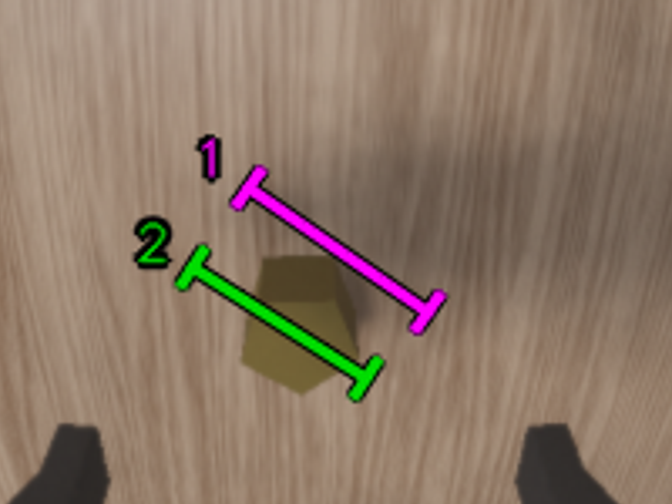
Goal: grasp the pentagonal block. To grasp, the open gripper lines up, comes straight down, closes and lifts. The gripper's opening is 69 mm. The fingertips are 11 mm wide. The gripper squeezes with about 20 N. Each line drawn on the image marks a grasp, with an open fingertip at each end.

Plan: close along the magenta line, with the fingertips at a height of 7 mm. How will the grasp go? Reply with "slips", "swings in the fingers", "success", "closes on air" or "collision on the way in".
slips
